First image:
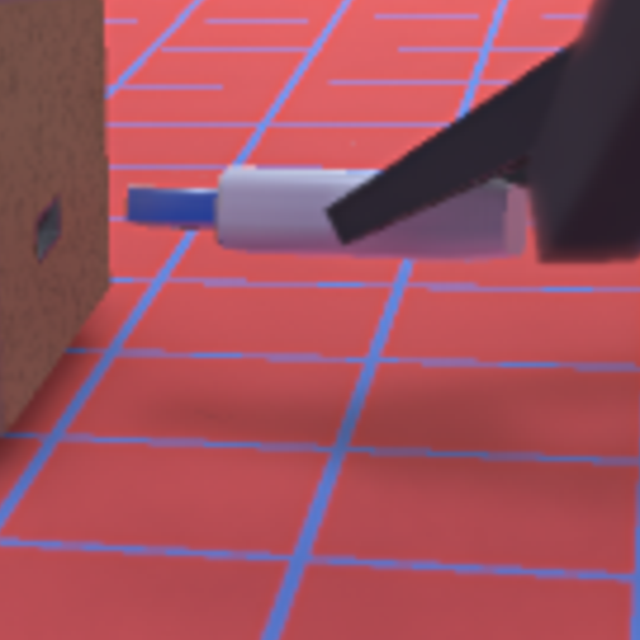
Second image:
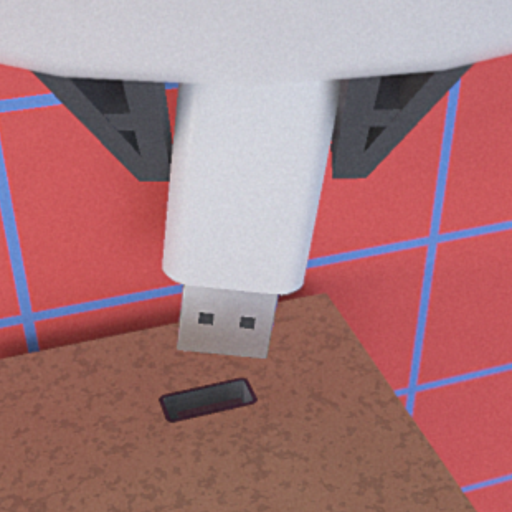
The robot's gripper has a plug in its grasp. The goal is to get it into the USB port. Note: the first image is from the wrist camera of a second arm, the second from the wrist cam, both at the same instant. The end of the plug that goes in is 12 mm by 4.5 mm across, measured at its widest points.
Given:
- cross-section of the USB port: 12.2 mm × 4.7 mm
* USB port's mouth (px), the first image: [48, 228]
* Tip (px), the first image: [141, 207]
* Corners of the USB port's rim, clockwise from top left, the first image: [58, 198], [59, 233], [38, 259], [36, 222]
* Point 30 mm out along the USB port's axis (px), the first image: [288, 231]
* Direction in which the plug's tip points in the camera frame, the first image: [-0.89, -0.10, 0.44]
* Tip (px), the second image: [222, 345]
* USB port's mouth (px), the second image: [208, 399]
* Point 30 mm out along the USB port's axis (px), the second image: [199, 220]
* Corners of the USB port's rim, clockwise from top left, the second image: [162, 398], [243, 380], [253, 400], [170, 420]
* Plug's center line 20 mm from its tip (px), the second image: [240, 214]
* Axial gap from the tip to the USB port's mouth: 1.22 cm
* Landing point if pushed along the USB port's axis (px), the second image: [224, 411]
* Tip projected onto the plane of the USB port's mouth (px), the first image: [45, 206]
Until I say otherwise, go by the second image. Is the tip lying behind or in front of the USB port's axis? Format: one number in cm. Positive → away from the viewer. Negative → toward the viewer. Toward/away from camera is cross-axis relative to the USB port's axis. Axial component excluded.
-0.27
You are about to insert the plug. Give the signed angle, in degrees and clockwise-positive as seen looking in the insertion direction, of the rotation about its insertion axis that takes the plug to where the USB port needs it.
-18°
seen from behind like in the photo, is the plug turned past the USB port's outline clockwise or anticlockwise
clockwise
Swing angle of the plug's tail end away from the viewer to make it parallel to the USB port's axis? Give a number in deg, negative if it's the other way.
-1
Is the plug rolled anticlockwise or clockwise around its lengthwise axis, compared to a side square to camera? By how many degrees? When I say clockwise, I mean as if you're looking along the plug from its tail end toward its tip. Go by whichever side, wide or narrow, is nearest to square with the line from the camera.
Anticlockwise, 4°
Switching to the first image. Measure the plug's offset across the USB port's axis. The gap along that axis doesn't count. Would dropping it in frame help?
Yes
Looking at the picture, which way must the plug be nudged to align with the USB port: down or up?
Down
